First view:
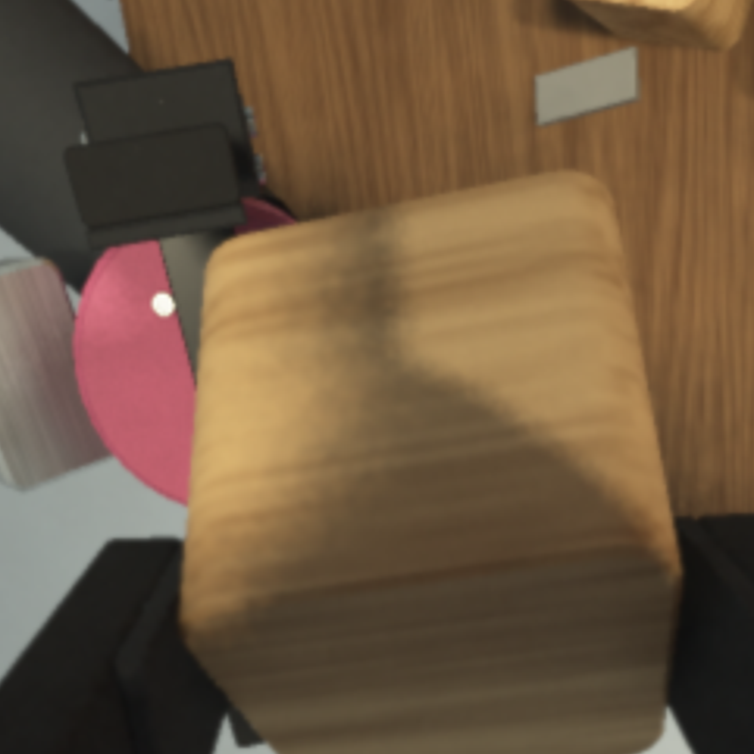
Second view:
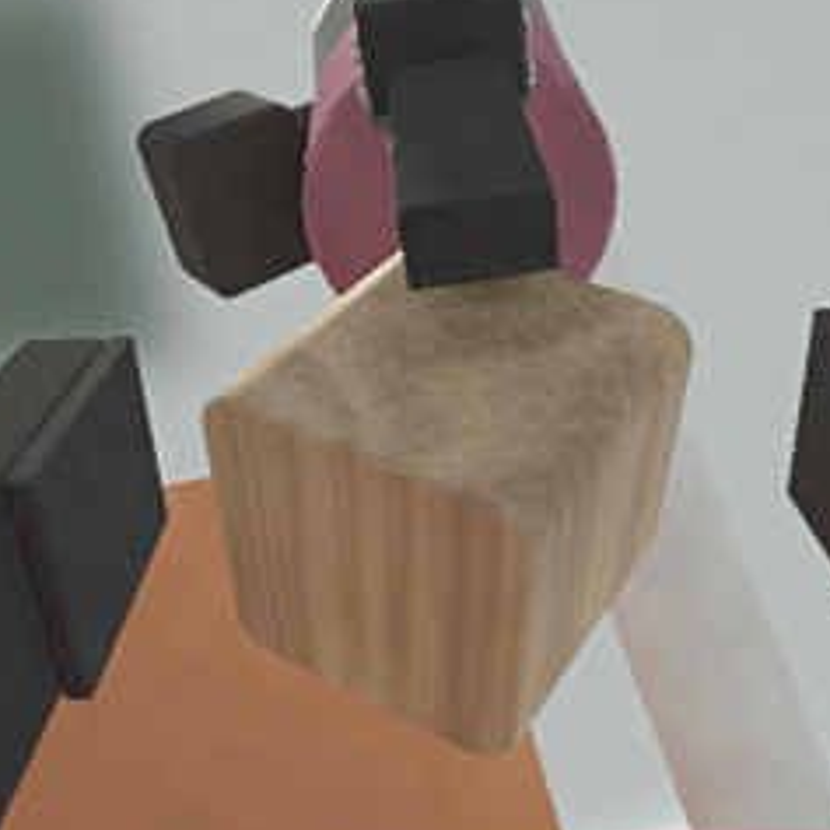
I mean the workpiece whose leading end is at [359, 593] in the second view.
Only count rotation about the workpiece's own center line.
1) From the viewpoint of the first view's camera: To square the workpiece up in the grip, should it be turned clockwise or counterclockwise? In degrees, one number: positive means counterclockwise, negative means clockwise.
-10.0
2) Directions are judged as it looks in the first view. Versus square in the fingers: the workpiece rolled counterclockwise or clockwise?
counterclockwise
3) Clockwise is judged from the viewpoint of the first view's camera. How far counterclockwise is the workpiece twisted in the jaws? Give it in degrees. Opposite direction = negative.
+10.0
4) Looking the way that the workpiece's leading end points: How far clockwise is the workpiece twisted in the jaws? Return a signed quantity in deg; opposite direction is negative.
-10.0
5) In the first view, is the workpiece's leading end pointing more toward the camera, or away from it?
away
